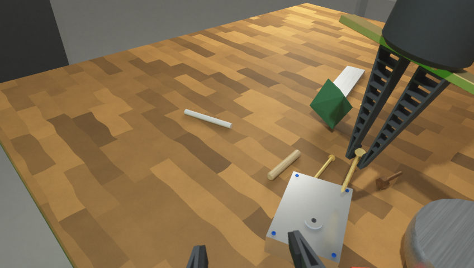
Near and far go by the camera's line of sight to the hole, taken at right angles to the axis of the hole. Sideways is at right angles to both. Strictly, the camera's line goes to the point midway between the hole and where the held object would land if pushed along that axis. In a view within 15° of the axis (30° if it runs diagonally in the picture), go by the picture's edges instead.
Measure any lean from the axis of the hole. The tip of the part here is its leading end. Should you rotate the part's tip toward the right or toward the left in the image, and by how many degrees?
Toward the right, 4°
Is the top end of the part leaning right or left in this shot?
Right.
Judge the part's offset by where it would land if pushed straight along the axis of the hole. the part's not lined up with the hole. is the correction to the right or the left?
to the left
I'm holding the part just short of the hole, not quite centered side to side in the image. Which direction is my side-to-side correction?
Leftward.
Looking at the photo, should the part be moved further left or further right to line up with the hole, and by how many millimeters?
Further left, 17 mm
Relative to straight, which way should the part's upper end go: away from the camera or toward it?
Its upper end should go away from the camera.
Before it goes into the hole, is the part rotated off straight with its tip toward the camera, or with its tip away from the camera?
It's rotated with its tip away from the camera.
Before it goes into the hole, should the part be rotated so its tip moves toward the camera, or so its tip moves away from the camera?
It should be rotated so its tip moves toward the camera.
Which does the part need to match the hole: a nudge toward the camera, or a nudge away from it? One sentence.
It needs a nudge toward the camera.
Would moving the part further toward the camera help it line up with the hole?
Yes
